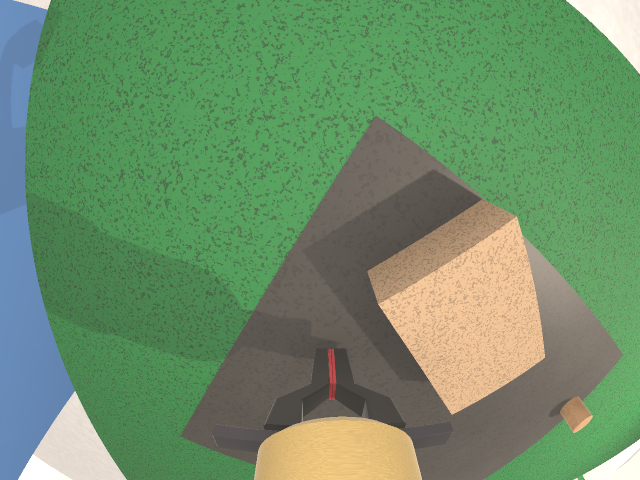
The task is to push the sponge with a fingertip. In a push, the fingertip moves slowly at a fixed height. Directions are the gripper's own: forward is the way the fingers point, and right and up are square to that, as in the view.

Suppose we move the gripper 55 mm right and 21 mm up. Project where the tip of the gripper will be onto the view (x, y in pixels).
[438, 323]

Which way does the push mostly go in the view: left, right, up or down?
right

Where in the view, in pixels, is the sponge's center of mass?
[472, 322]

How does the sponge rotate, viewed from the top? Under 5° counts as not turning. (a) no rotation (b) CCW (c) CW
a
